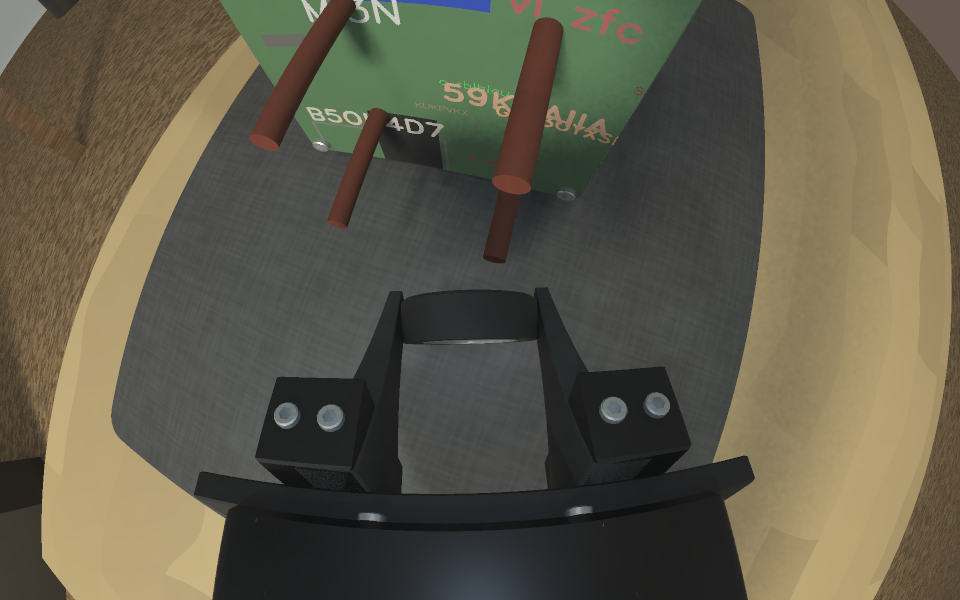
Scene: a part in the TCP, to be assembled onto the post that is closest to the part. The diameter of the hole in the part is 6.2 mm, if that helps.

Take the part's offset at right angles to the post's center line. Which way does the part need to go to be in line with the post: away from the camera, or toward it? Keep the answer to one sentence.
It needs to go toward the camera.

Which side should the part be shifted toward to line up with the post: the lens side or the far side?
the lens side

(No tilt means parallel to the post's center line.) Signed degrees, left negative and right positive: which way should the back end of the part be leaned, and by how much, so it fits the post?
-15.1°

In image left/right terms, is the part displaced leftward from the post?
Yes

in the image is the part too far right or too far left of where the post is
too far left
